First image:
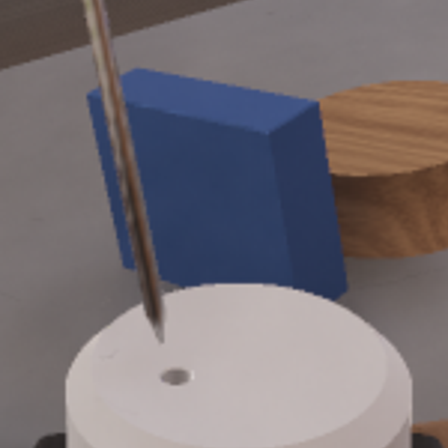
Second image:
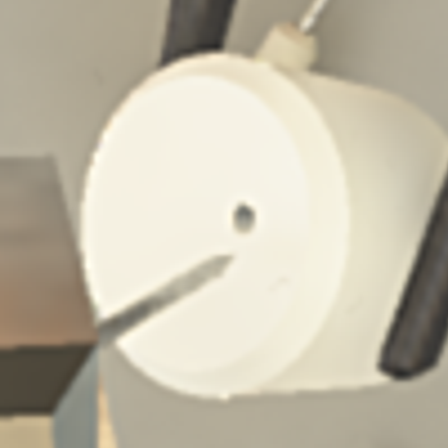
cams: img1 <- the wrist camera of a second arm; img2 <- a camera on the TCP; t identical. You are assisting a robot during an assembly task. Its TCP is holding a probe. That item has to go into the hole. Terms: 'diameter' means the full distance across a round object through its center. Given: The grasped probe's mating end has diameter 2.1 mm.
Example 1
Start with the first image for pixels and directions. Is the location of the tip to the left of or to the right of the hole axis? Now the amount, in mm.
Left, 1.4 mm
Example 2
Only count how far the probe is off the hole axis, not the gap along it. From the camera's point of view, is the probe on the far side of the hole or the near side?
The far side
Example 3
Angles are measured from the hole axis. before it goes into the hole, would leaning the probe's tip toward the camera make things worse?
yes
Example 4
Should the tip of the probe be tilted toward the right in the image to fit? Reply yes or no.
no
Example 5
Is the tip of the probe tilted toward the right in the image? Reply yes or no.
yes
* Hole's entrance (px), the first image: (176, 375)
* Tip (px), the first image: (161, 343)
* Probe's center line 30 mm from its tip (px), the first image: (100, 37)
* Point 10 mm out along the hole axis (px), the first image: (175, 280)
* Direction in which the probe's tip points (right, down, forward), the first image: [0.20, 0.98, -0.01]
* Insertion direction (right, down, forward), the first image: [0.00, 0.96, 0.30]
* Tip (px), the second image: (233, 255)
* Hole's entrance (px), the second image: (242, 218)
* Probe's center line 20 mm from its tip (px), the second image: (99, 335)
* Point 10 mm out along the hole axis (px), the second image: (171, 212)
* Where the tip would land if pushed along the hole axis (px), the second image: (243, 256)
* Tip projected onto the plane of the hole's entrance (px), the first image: (162, 356)
